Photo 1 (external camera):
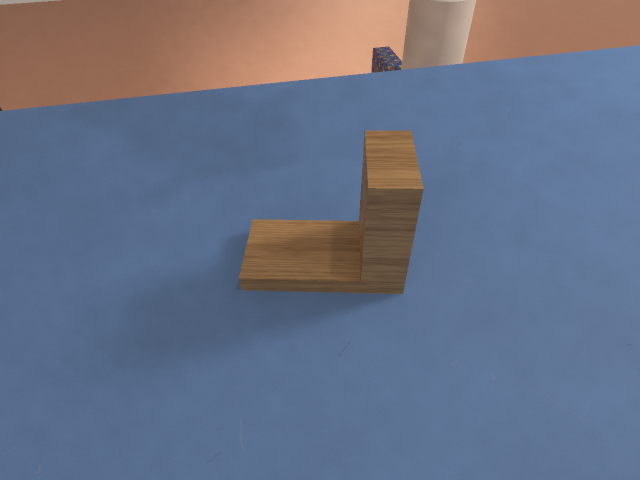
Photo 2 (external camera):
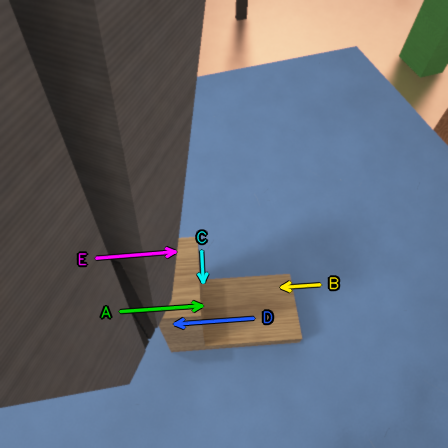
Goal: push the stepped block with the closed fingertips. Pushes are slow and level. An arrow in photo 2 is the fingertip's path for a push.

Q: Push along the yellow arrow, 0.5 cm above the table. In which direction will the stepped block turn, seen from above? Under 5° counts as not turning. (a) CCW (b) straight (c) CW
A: b
